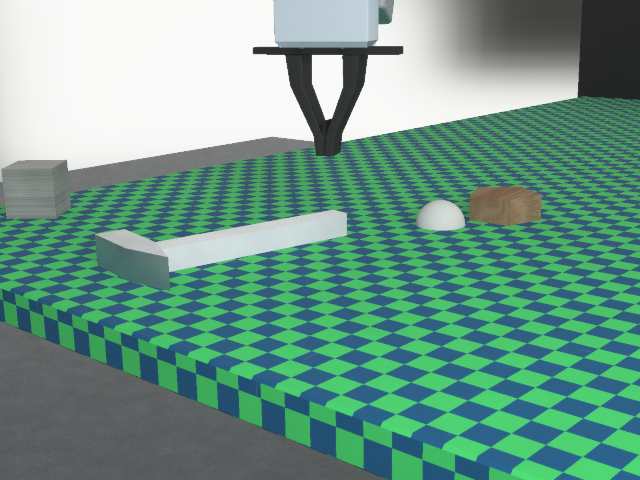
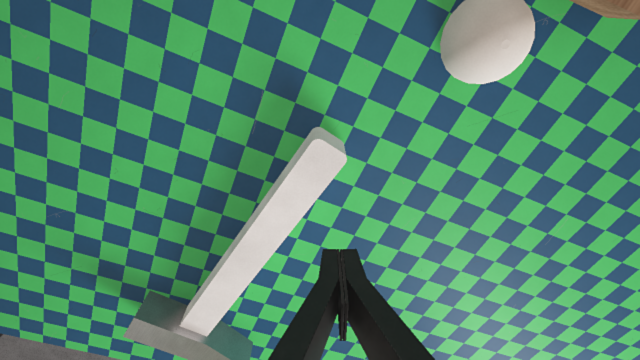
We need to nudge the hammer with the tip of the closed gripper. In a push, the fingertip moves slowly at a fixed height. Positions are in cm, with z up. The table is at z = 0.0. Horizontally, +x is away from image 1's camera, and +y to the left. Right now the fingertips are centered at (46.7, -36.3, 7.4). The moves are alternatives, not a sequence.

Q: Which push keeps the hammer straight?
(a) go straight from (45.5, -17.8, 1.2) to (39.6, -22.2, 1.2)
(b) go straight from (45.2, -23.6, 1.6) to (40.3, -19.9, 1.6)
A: (a)
